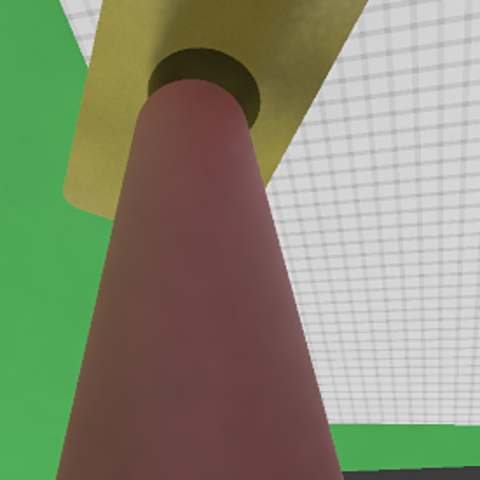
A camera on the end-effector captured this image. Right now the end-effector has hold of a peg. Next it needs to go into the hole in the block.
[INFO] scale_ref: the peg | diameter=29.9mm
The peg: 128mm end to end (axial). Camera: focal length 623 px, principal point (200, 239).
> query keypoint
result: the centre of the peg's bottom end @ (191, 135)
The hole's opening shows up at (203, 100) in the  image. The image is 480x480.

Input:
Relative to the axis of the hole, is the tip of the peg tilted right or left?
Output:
left

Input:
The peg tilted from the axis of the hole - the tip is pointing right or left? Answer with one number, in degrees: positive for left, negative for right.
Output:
6

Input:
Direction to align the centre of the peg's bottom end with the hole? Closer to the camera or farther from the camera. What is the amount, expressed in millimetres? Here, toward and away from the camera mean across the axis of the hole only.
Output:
farther, 1.7 mm

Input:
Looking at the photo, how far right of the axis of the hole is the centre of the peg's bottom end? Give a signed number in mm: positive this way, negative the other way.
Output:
-0.5

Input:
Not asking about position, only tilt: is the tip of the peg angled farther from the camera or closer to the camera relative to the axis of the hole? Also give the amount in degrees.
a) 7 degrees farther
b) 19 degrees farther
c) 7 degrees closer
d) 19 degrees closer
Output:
b
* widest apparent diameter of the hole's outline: 115 px
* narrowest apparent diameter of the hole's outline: 97 px
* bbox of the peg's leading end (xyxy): [135, 79, 248, 187]
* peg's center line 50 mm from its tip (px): (193, 221)
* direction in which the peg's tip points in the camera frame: [-0.02, -0.48, 0.88]
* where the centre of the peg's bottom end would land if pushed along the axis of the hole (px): (202, 94)
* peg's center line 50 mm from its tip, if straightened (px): (152, 278)
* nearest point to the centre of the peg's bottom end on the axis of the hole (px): (192, 141)
